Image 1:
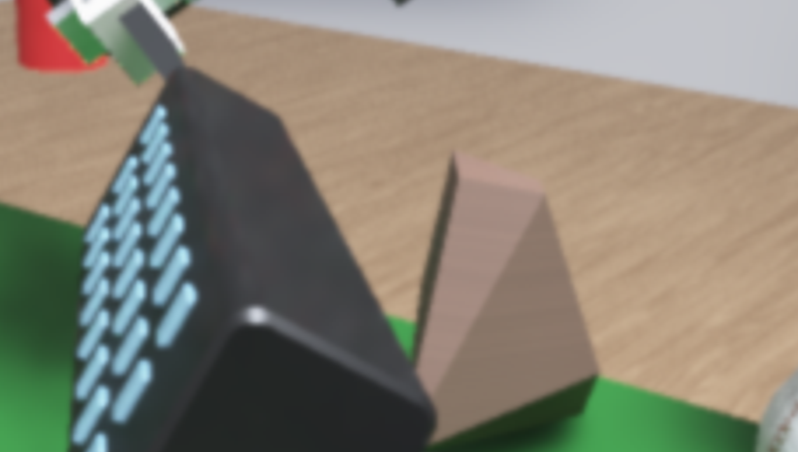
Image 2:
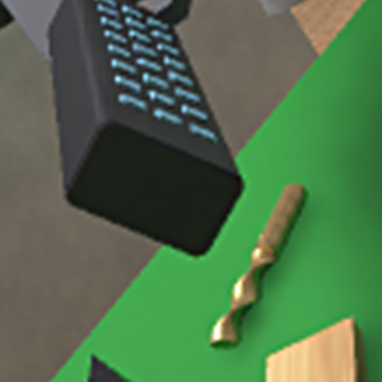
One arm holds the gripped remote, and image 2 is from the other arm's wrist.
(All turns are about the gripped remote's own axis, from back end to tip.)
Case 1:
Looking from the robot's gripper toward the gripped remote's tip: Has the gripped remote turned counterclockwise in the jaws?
No

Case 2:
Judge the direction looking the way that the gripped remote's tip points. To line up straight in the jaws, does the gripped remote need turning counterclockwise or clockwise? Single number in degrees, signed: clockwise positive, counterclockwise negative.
-29.7

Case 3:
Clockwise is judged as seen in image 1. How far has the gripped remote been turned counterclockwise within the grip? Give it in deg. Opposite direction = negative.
-29.7
